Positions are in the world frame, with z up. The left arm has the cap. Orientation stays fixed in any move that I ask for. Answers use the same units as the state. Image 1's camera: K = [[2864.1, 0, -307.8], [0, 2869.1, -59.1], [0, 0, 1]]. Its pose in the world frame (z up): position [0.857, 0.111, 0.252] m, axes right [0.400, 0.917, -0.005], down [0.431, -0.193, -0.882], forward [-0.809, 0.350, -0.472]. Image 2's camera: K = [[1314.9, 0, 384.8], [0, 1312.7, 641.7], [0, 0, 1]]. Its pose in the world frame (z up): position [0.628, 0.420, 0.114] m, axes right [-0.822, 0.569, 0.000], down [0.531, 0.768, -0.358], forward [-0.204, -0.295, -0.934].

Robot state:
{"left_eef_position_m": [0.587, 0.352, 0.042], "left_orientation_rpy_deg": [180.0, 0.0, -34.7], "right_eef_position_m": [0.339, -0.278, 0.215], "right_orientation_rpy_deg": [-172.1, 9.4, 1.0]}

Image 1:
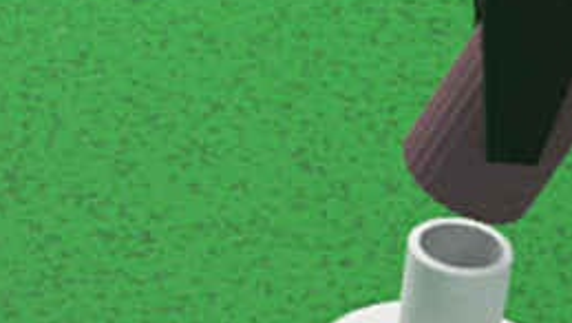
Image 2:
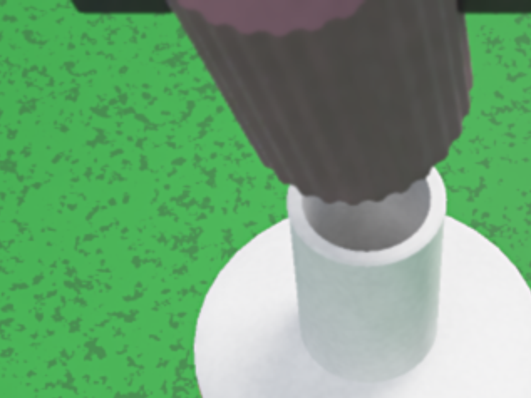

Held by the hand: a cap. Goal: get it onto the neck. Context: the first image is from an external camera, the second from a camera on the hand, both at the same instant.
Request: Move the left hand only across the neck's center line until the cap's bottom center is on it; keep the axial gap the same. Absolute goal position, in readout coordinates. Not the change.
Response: [0.587, 0.353, 0.042]

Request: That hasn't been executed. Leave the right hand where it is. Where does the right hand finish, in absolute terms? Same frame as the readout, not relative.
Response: [0.339, -0.278, 0.215]
